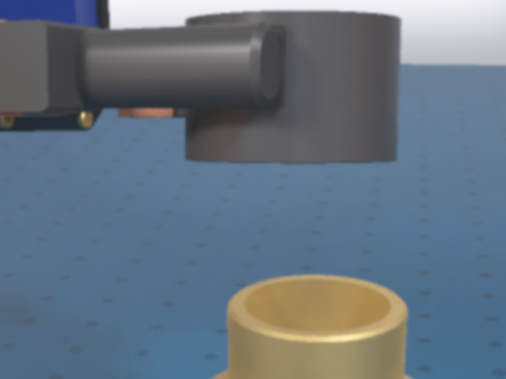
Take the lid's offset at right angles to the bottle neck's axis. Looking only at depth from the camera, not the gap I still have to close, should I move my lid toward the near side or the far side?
Toward the far side.
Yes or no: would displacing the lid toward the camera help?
No
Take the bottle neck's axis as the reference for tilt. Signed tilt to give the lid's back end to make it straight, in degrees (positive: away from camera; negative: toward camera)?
-12.5°
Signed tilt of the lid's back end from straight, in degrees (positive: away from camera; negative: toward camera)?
+12.5°
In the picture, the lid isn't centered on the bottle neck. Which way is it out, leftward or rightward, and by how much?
Leftward, 6.8 mm
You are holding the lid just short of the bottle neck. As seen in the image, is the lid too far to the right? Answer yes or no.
No
